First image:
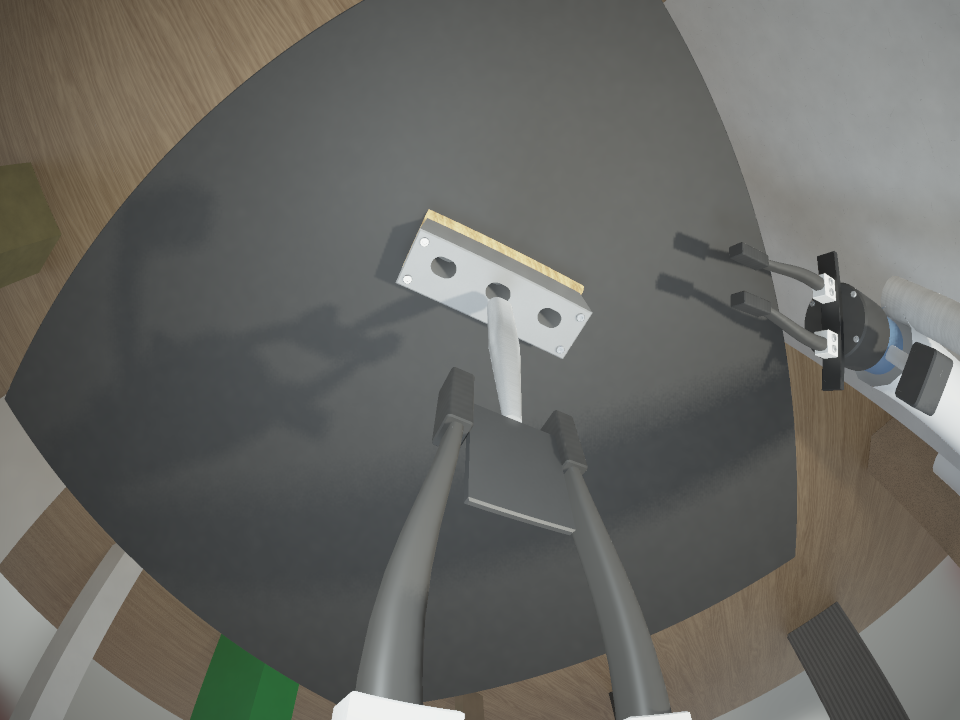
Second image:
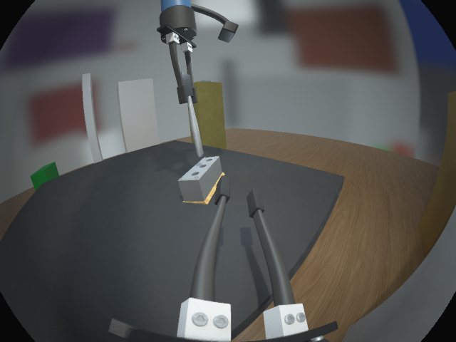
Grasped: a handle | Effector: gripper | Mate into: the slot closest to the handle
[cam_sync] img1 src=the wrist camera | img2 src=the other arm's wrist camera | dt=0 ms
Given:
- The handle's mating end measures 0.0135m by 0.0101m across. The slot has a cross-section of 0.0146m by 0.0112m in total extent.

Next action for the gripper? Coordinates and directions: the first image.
It's lined up and straight, so slide it straight in.
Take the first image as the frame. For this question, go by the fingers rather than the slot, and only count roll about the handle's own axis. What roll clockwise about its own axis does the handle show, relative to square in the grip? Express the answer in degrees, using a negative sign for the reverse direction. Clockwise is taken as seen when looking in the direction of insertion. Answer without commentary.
0.0
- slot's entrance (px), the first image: (498, 293)
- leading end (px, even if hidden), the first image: (499, 304)
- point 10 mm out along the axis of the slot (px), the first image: (498, 299)
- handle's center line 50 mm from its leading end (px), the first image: (504, 347)
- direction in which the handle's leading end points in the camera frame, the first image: [0.00, -0.47, 0.88]
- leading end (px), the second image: (200, 156)
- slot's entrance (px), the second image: (202, 166)
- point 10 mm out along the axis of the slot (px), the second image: (201, 160)
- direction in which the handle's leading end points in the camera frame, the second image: [0.16, 0.93, 0.34]
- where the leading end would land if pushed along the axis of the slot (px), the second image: (202, 166)
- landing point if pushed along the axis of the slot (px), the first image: (497, 293)
